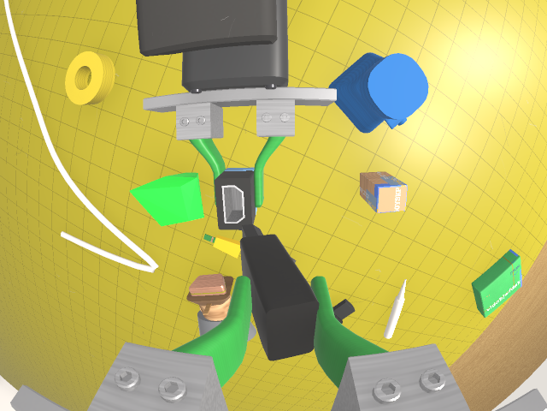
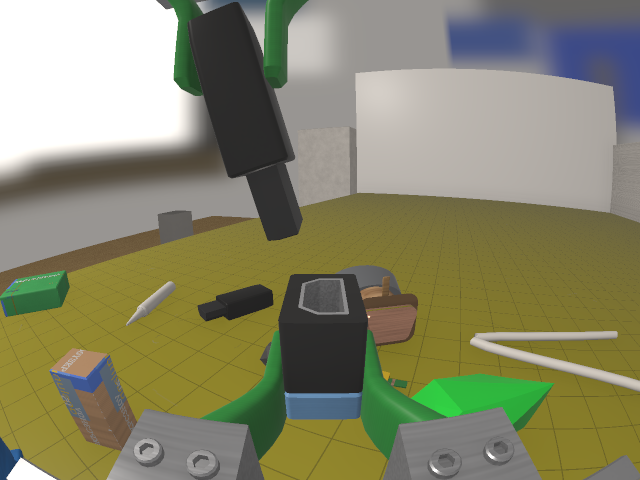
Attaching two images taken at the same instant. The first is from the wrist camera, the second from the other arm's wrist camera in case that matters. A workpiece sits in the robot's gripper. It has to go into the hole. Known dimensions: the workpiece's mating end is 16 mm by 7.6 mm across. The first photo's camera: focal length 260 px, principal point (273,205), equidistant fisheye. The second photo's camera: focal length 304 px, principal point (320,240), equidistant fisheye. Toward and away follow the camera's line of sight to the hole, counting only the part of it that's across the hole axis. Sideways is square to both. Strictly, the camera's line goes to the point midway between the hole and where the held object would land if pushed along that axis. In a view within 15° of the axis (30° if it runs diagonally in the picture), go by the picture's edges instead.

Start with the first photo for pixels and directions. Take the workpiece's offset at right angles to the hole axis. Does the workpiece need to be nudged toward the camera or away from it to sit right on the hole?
Toward it
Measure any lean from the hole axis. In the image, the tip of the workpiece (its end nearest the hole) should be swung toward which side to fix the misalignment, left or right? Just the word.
right
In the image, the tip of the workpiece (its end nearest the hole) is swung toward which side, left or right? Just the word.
left
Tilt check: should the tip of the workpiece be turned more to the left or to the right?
right
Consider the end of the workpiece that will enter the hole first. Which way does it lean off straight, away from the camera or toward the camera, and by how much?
Away from the camera, 6.7°
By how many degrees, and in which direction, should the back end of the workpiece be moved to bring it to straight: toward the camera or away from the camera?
6.7°, away from the camera
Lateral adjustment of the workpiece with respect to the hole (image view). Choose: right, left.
Left
